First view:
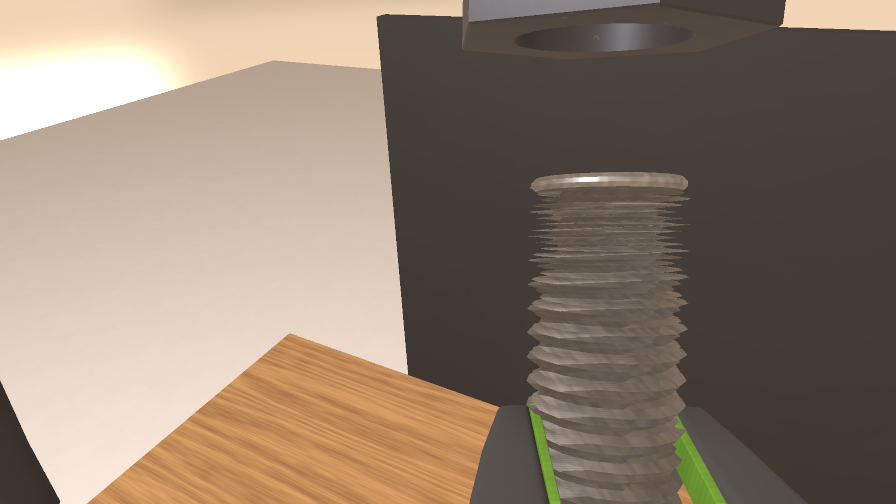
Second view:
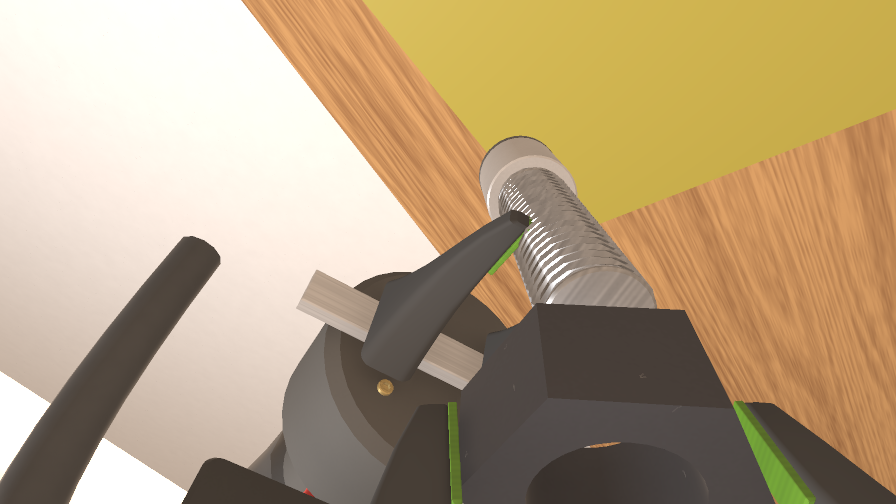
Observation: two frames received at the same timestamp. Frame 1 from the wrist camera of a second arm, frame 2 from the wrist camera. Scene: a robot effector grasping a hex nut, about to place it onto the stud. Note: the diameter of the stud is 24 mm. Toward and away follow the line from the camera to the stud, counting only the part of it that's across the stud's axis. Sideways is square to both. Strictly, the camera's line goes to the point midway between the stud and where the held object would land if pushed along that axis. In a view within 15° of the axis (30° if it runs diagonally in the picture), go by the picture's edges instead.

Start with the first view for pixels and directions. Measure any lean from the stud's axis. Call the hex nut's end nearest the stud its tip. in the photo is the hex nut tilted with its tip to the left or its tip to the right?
left

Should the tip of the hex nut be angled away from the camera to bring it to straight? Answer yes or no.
no

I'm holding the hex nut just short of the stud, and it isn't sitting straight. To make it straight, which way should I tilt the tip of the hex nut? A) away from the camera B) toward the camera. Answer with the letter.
B

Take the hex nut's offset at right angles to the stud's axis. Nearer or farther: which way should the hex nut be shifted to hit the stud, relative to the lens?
Farther

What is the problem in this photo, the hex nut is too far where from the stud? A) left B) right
A

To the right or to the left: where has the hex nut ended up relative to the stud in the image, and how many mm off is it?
To the left, 1.3 mm
